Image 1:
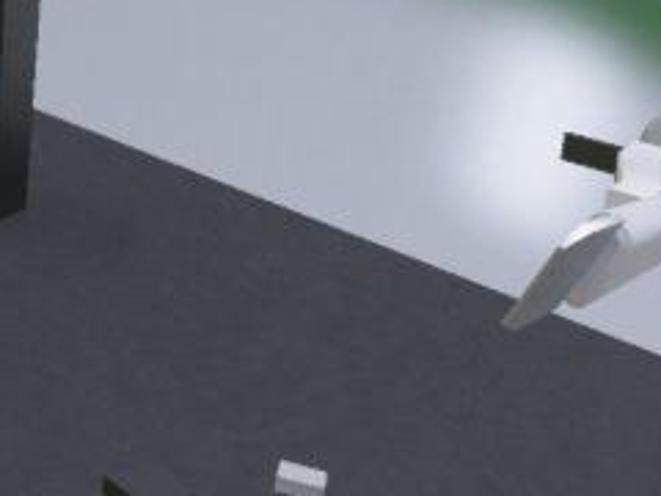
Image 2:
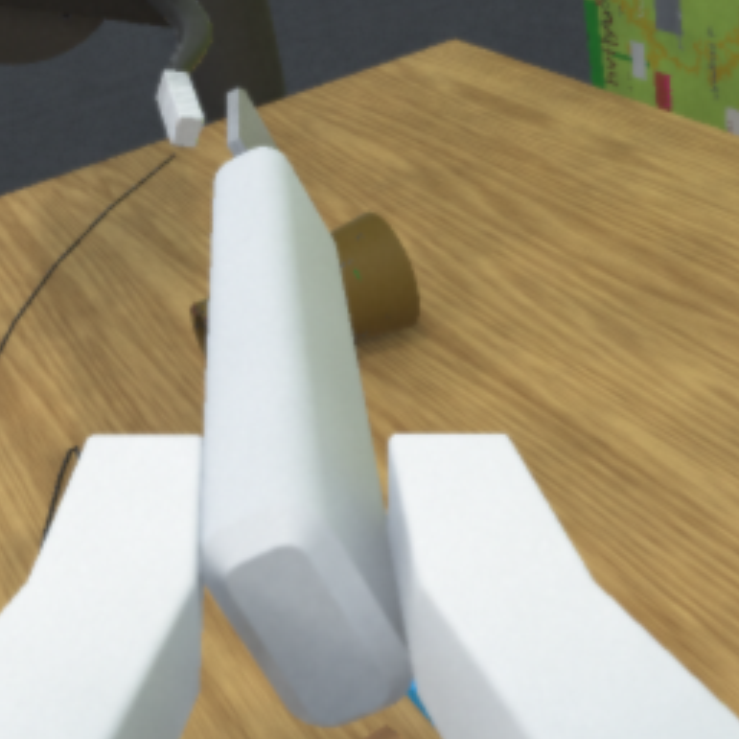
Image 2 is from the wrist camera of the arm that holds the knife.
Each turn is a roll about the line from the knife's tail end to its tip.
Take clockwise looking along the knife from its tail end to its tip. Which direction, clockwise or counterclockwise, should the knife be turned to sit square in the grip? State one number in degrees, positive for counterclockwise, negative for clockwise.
-28
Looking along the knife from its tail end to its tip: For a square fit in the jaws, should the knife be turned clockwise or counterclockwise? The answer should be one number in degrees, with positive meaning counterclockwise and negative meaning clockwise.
-28
